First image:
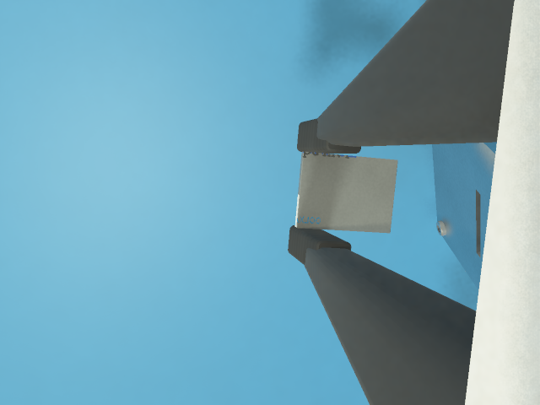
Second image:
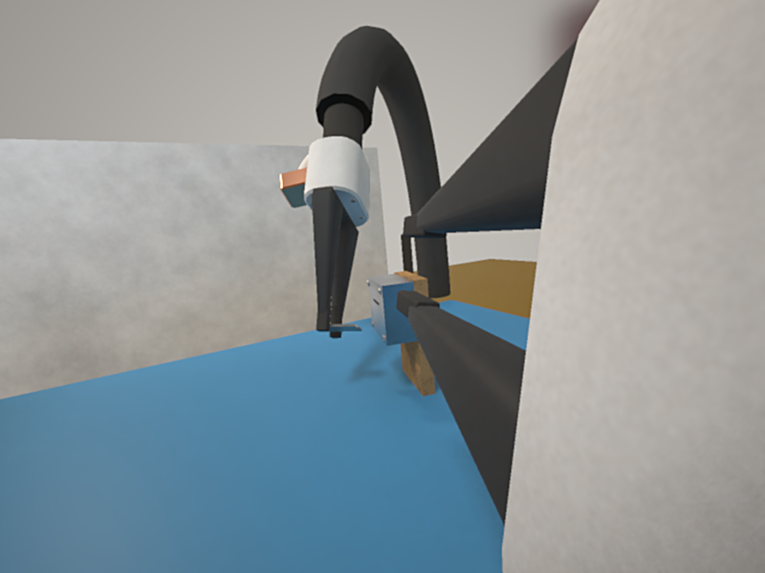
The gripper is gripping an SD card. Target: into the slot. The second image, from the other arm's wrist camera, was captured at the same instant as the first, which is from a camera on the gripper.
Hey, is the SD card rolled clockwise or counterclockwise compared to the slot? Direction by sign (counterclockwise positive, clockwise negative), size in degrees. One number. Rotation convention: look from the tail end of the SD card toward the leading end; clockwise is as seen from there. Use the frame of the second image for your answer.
29

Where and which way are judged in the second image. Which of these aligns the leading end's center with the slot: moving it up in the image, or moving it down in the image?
up

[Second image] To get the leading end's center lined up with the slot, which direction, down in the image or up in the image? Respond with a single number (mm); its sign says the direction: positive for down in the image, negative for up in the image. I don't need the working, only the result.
-21

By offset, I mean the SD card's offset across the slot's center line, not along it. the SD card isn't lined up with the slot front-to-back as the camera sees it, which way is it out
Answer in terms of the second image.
back, away from the camera

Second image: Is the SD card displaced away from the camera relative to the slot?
Yes

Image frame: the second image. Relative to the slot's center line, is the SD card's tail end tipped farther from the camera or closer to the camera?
farther

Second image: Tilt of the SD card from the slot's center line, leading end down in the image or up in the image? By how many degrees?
down, 6 degrees

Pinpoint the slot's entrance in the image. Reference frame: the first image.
(478, 225)

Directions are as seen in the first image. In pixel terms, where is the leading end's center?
(392, 196)

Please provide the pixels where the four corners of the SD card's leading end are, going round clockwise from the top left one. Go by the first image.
(395, 159), (398, 160), (390, 233), (387, 232)

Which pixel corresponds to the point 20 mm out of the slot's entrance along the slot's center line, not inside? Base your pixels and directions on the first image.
(412, 244)

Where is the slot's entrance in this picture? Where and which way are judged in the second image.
(376, 301)

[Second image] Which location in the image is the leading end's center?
(358, 327)

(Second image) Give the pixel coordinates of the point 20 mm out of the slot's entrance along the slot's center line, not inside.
(354, 304)

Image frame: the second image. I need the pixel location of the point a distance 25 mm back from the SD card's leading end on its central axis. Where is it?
(332, 328)

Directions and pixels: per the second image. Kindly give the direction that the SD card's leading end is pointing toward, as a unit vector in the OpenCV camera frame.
[0.98, -0.06, -0.19]

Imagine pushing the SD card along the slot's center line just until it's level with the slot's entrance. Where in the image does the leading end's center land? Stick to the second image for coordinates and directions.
(377, 324)

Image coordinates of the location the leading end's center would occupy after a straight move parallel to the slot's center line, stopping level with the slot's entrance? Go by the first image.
(446, 181)

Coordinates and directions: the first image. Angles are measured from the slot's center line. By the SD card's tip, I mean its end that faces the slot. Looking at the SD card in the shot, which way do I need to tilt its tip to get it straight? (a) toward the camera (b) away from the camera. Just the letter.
a

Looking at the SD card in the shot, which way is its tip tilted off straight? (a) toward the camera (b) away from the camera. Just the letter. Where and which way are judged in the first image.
b

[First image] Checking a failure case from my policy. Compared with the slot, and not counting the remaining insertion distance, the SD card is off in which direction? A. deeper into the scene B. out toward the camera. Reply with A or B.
A
